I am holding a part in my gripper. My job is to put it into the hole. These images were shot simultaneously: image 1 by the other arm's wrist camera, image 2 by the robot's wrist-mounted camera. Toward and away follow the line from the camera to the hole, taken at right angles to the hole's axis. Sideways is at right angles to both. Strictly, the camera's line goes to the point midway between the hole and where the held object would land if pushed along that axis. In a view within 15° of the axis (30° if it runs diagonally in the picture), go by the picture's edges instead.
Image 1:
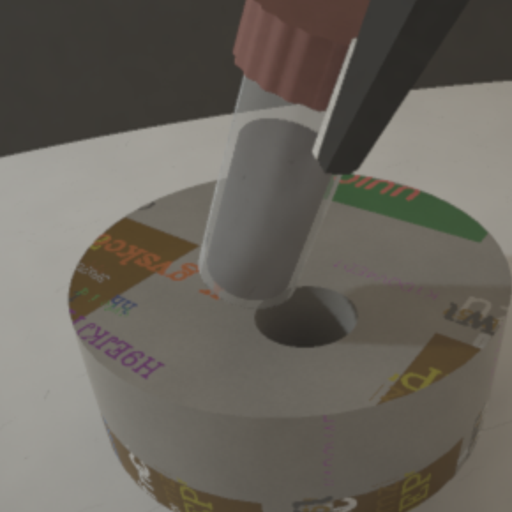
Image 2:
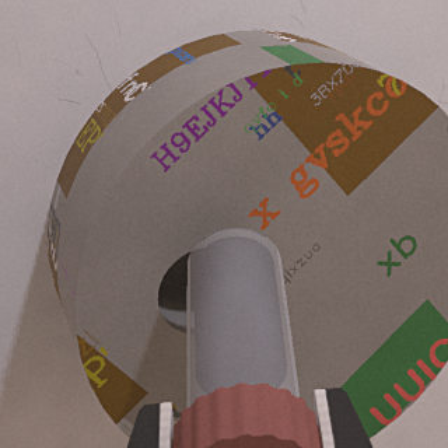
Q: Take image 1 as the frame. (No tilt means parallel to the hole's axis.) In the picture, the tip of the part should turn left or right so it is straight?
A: right
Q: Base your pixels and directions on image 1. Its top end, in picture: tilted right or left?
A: right
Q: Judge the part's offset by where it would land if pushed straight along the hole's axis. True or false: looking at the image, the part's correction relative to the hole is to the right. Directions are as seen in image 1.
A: True
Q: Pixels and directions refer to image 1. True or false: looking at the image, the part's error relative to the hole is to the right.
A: False
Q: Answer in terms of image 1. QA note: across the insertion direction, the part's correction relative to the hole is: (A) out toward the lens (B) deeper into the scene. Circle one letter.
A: A
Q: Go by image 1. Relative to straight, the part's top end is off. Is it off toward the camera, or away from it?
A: toward
